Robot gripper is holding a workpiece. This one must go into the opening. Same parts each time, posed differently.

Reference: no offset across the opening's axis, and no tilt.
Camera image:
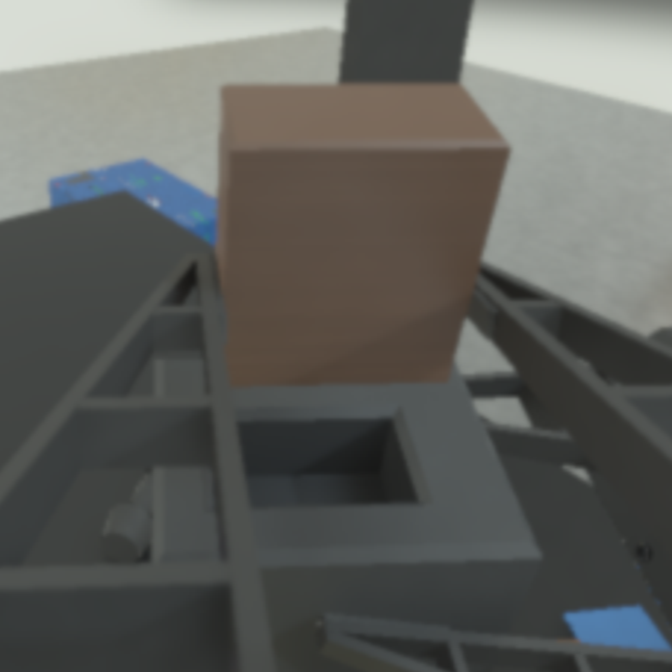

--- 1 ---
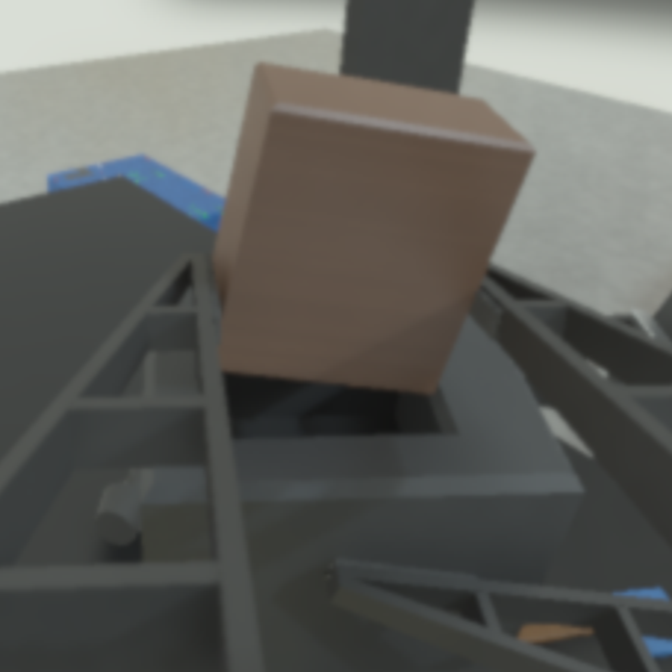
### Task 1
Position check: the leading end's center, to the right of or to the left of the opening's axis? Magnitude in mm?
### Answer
left, 2 mm
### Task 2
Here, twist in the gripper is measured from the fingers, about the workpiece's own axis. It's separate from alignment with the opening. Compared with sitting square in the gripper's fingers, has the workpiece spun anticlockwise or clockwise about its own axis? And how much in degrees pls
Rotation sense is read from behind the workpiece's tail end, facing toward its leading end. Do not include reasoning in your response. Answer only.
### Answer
0°
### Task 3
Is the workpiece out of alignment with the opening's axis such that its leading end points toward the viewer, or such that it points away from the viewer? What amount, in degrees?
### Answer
toward, 7°
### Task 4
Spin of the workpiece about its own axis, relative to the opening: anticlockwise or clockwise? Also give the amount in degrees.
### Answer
0°
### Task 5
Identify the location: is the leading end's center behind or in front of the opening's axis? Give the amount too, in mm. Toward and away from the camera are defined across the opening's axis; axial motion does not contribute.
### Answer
behind, 2 mm
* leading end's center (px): (312, 347)

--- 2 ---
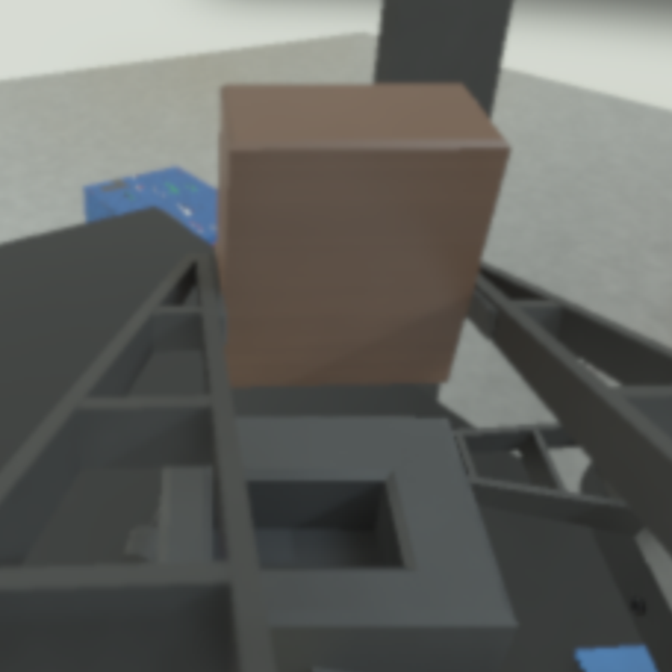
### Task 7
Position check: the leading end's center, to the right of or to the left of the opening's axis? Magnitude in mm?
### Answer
0 mm
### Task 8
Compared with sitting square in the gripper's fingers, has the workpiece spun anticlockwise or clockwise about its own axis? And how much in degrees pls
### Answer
0°
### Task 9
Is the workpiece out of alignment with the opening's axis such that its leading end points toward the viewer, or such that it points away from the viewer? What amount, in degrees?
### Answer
0°
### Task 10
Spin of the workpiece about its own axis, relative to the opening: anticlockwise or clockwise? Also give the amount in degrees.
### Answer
anticlockwise, 3°
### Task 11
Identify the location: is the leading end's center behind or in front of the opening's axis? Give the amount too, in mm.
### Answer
0 mm
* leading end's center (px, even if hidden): (324, 347)

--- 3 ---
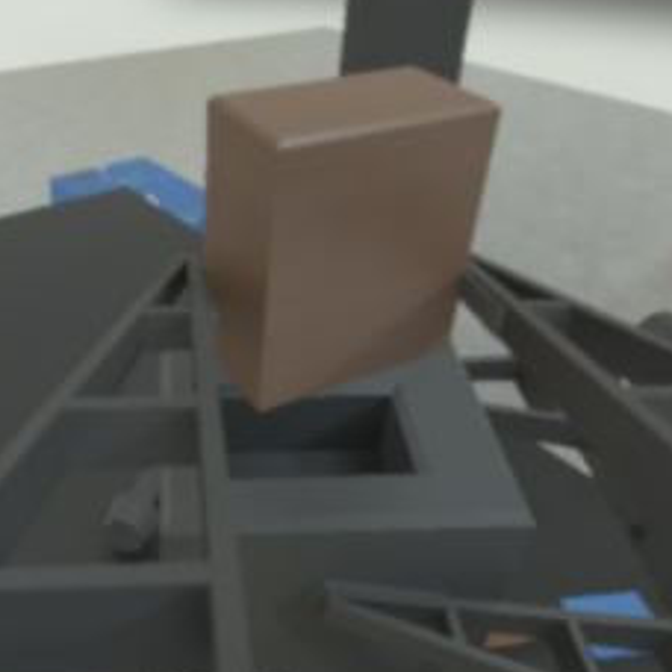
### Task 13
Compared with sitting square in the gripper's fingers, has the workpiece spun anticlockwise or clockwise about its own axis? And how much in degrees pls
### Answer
anticlockwise, 24°
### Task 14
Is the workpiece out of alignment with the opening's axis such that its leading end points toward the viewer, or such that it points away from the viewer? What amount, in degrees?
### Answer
toward, 5°
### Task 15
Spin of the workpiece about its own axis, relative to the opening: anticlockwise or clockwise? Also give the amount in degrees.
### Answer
anticlockwise, 24°
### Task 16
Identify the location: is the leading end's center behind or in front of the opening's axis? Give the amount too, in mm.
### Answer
in front, 8 mm
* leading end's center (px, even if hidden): (324, 347)

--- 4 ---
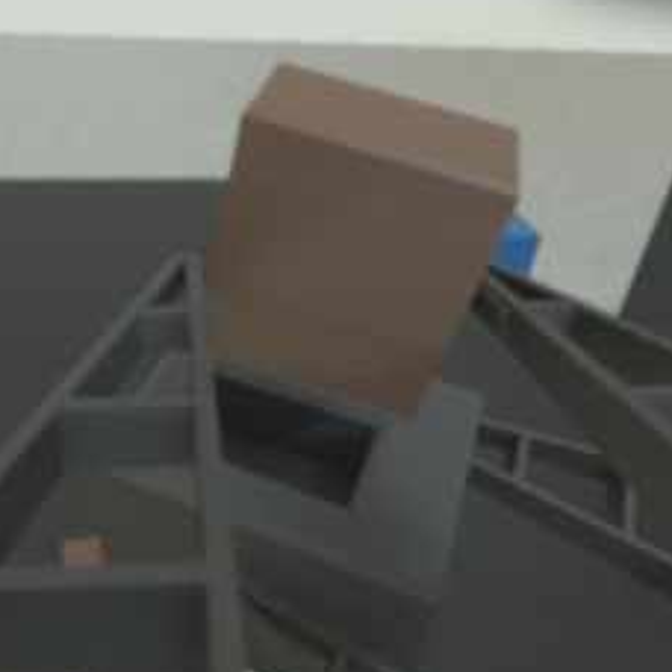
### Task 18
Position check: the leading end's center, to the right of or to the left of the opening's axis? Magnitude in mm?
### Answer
right, 6 mm
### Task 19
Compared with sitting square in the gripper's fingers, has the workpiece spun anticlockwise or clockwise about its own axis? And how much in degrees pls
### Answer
clockwise, 21°
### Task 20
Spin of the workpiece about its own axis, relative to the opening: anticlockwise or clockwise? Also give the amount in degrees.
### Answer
anticlockwise, 6°
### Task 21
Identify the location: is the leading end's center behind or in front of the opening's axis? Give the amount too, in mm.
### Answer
in front, 6 mm
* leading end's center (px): (311, 346)

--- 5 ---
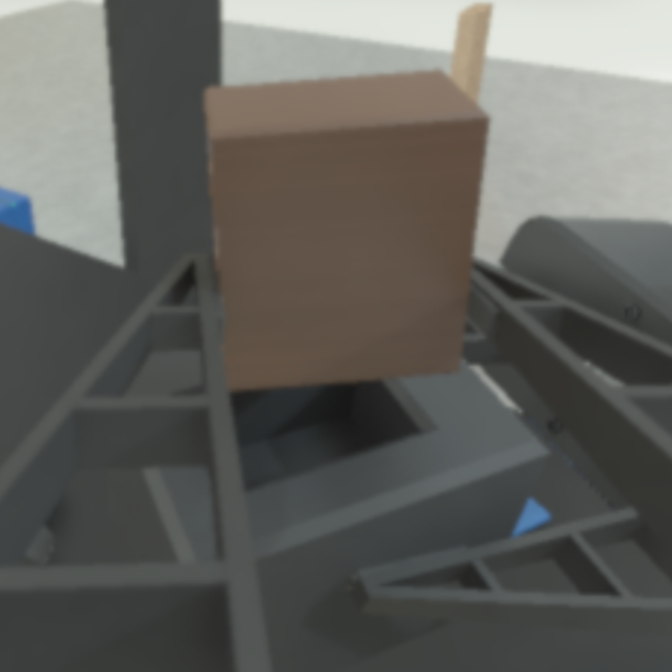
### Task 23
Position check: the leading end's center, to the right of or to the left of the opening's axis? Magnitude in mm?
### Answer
right, 4 mm
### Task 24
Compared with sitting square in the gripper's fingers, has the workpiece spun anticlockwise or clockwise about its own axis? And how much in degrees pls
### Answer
0°
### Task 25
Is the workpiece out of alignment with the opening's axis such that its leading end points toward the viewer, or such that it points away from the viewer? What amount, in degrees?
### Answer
toward, 5°
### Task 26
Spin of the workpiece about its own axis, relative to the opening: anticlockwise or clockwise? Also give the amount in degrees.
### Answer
clockwise, 19°
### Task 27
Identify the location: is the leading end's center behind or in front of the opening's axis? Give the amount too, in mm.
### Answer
behind, 3 mm
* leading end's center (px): (331, 347)

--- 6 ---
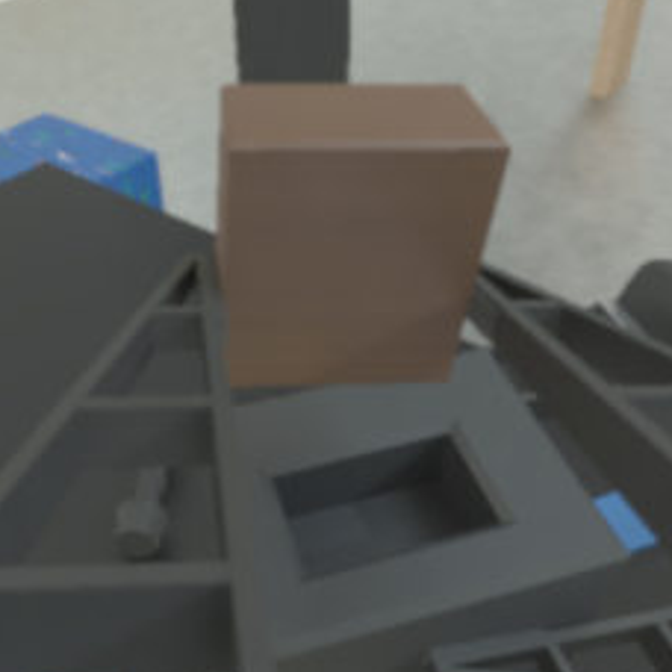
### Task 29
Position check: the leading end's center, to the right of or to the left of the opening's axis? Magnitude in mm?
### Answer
left, 14 mm
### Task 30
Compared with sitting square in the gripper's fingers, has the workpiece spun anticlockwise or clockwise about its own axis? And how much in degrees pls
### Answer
0°
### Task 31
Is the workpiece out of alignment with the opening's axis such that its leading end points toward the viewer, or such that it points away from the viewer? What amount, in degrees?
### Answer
toward, 7°
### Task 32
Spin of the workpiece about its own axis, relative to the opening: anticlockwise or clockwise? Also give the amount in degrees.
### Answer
clockwise, 11°
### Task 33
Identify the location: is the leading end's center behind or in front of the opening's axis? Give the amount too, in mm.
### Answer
behind, 7 mm
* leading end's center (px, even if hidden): (324, 347)

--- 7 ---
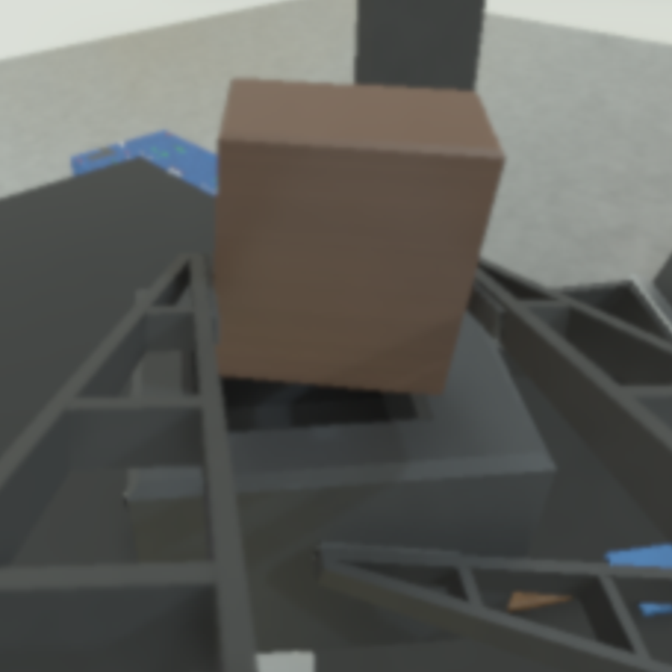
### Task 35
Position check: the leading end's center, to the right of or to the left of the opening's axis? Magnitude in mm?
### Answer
right, 5 mm
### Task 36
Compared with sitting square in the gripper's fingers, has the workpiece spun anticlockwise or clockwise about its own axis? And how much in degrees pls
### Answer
clockwise, 9°
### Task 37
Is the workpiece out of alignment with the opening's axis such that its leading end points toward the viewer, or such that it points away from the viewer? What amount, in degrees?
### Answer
toward, 2°
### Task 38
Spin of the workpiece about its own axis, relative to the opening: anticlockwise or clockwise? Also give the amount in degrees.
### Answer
clockwise, 9°
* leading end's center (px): (324, 347)
